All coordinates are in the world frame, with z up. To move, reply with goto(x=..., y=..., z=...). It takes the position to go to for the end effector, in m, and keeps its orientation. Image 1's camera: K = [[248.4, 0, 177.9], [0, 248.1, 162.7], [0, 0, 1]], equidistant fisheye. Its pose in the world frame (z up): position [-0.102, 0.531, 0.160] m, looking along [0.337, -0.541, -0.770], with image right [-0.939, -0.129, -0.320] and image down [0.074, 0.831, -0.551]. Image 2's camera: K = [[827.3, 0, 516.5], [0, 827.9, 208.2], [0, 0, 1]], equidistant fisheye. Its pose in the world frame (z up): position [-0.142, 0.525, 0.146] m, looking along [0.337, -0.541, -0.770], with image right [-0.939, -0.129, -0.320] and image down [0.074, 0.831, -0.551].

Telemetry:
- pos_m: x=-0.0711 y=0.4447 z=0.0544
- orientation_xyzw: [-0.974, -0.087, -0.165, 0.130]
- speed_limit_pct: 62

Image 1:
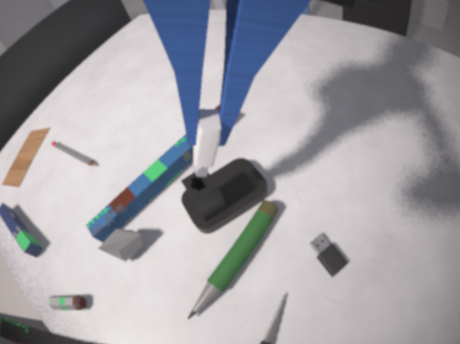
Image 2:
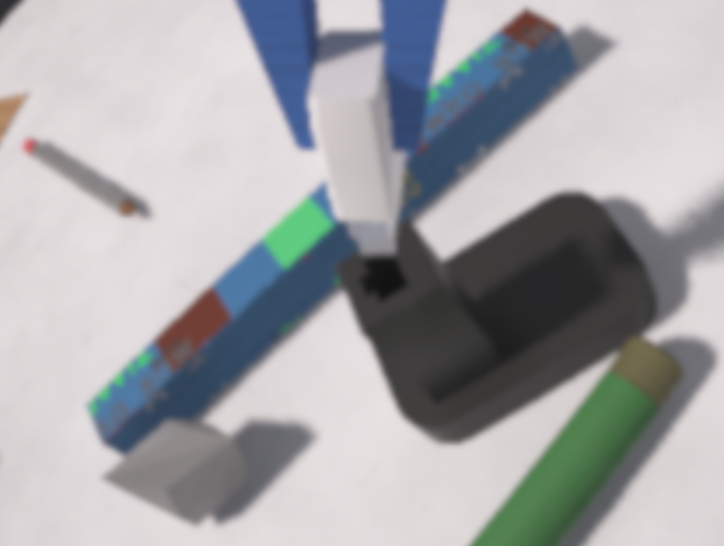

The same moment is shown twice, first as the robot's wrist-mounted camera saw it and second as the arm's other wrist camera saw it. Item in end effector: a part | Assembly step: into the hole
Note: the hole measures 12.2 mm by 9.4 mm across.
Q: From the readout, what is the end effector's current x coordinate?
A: -0.0711 m
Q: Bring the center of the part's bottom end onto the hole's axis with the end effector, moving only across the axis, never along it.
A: goto(x=-0.0665, y=0.4475, z=0.0544)
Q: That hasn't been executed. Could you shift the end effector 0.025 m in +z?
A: goto(x=-0.0711, y=0.4447, z=0.0794)
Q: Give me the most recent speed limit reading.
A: 62%
